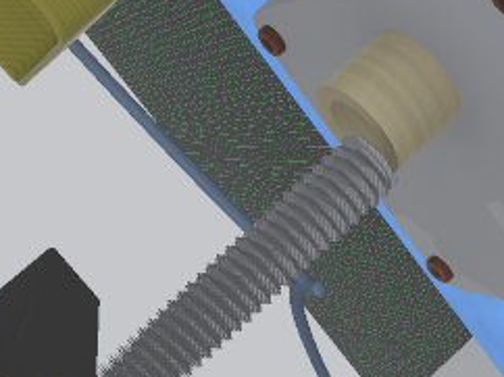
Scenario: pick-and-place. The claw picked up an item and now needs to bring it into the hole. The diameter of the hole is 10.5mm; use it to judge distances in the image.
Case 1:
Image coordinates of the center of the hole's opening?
(357, 130)
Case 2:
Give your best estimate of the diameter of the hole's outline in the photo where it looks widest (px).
76 px
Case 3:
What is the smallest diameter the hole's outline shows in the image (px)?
26 px
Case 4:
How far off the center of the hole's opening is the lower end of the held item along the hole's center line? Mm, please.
2.1 mm
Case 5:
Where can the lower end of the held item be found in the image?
(372, 160)
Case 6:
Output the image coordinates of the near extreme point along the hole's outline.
(366, 121)
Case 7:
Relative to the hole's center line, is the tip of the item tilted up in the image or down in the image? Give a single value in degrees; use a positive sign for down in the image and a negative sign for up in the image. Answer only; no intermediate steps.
0
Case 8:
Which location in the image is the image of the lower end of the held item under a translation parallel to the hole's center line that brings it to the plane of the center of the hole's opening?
(383, 150)
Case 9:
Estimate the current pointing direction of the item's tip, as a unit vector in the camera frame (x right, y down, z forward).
[0.73, -0.68, 0.04]
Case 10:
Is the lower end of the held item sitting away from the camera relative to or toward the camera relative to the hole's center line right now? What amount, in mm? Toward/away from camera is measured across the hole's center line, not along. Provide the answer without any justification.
toward, 2.5 mm
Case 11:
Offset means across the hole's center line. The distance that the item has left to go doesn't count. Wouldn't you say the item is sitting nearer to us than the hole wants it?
Yes
